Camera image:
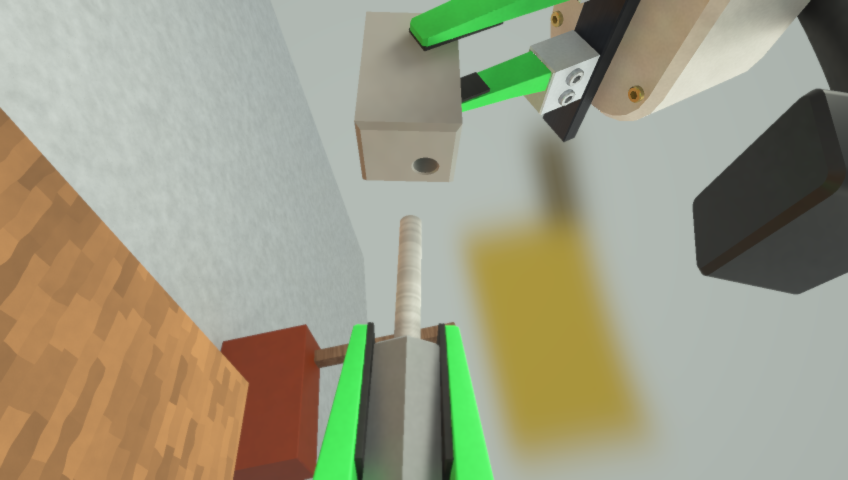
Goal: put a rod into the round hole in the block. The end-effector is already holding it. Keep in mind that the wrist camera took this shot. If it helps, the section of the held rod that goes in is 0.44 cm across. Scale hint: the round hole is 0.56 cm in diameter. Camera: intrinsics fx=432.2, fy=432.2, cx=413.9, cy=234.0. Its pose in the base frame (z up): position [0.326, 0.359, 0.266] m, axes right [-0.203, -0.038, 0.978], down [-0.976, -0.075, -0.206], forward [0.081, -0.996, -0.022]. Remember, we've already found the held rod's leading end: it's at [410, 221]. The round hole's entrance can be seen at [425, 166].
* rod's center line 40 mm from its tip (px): [404, 424]
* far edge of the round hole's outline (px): [425, 174]
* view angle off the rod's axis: 48°
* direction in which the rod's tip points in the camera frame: [0.02, -0.77, 0.64]
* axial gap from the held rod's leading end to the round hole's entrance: 16 mm
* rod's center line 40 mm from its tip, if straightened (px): [406, 434]
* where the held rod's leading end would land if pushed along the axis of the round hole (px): [412, 160]
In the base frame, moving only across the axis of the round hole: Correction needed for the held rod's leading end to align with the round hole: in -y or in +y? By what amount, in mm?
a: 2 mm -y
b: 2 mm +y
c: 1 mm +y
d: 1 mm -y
a
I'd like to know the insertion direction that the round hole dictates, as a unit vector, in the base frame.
[0.89, -0.42, 0.18]
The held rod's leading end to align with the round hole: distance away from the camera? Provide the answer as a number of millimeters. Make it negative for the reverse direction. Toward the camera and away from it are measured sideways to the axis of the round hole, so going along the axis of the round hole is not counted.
+2
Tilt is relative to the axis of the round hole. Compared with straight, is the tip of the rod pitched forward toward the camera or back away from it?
The tip is pitched back away from the camera.
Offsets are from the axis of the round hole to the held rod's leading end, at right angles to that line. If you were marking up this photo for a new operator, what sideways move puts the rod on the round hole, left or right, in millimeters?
Right, 3 mm
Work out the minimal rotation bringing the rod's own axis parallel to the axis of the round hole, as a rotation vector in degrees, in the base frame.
[-2, 0, 11]
